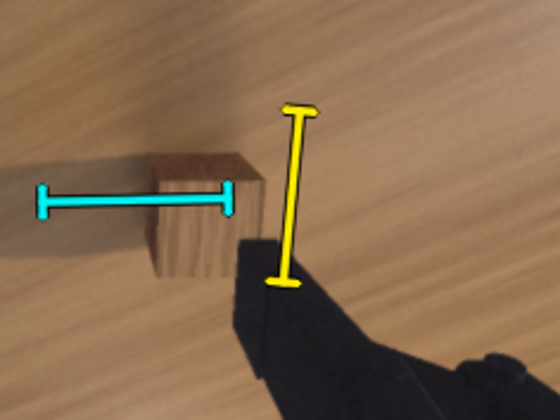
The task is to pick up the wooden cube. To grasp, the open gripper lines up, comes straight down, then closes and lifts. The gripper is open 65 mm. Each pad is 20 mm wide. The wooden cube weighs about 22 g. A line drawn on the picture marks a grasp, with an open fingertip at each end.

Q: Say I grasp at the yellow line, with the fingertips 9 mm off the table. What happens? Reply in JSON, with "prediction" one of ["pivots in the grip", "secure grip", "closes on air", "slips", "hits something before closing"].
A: {"prediction": "closes on air"}
